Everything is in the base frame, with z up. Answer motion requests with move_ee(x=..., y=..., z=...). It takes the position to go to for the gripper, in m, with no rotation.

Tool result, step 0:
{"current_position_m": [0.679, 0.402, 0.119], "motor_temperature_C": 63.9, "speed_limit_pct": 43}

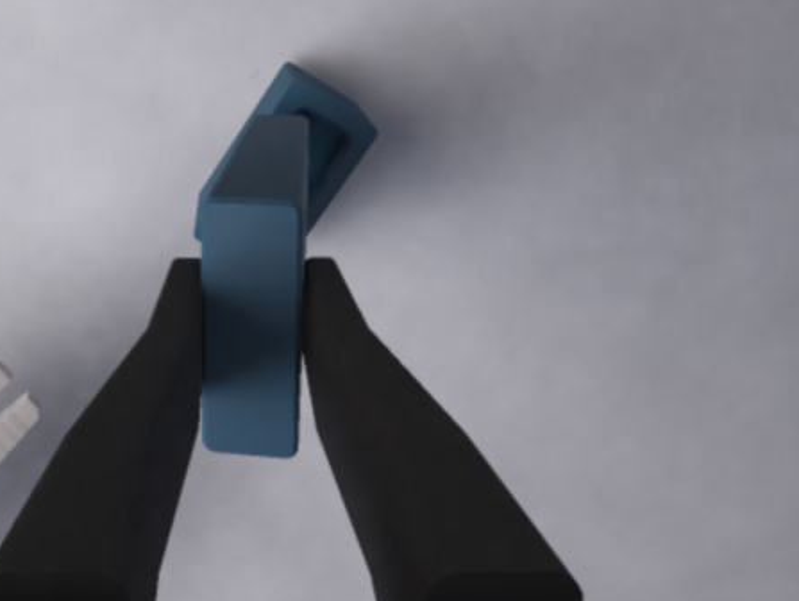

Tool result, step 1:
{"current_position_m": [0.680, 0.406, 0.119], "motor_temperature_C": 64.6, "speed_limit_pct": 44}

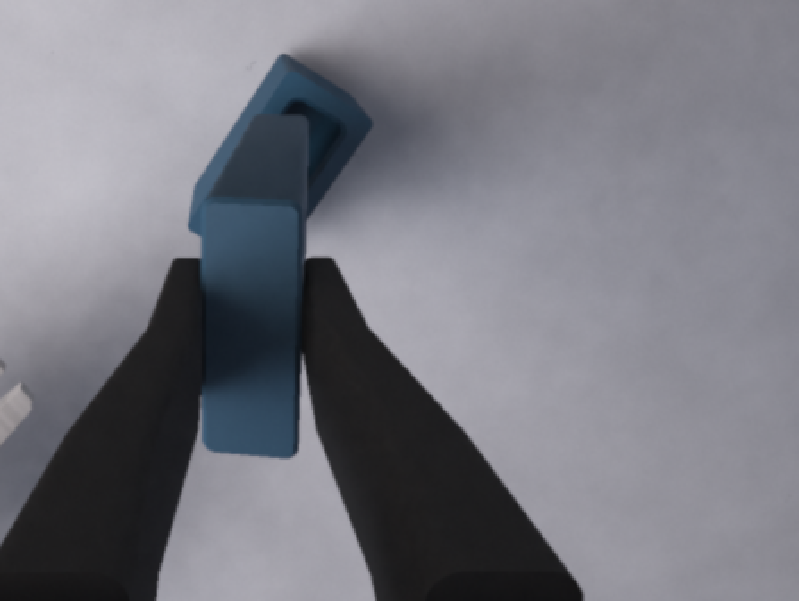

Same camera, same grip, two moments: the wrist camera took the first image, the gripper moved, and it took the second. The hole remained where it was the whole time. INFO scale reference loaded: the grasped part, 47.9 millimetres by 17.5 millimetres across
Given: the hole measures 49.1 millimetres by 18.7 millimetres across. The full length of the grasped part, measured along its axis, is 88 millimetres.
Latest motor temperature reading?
64.6 C
